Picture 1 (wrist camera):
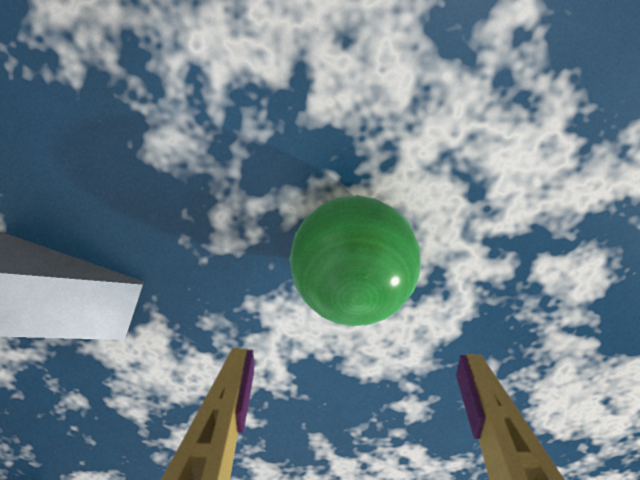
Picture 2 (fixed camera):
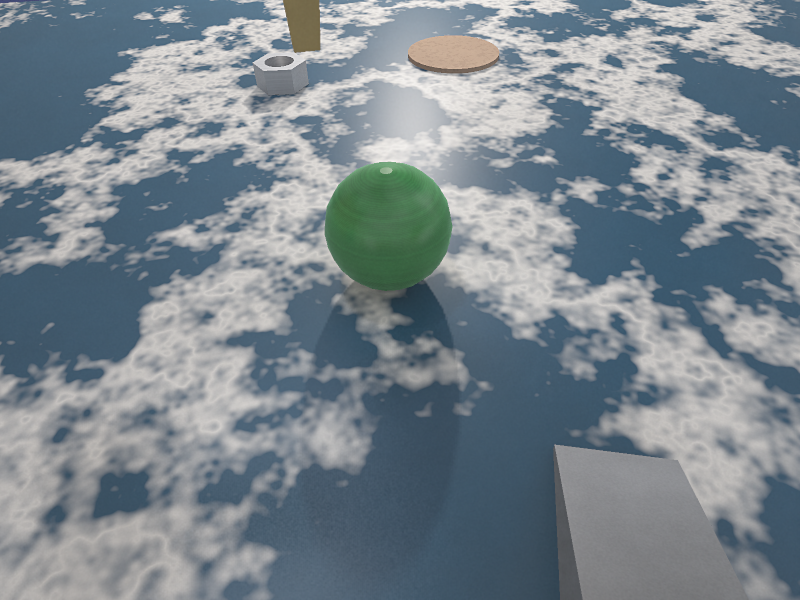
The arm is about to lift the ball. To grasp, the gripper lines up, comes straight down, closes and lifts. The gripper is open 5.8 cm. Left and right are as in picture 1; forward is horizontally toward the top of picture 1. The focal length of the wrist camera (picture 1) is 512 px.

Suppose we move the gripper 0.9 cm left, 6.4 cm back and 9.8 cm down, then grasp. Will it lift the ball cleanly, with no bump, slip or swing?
No

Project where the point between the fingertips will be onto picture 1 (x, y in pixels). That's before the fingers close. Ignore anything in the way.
(325, 316)

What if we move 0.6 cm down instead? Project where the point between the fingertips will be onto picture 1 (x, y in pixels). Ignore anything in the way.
(354, 348)

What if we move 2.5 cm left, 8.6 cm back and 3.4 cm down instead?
(287, 451)

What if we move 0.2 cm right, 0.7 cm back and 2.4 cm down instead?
(356, 326)

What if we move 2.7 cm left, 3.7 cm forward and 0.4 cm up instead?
(251, 260)

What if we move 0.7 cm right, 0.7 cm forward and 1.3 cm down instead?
(377, 314)

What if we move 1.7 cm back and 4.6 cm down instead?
(349, 308)

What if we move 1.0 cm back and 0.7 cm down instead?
(353, 368)
